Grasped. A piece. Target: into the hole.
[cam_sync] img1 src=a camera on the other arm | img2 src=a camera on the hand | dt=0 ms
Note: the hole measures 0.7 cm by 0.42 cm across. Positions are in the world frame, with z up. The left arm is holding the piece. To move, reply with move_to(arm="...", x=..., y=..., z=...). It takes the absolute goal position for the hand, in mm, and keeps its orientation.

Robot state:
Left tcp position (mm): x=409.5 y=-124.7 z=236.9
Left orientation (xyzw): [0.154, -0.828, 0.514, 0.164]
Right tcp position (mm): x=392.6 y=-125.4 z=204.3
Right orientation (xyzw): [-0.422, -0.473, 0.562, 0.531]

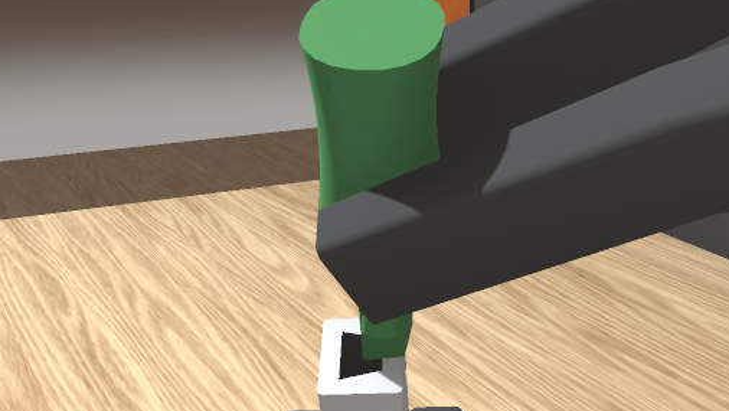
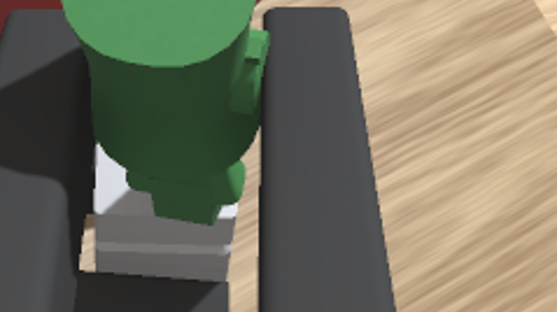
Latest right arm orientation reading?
[-0.422, -0.473, 0.562, 0.531]

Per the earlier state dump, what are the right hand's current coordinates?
x=392.6 y=-125.4 z=204.3
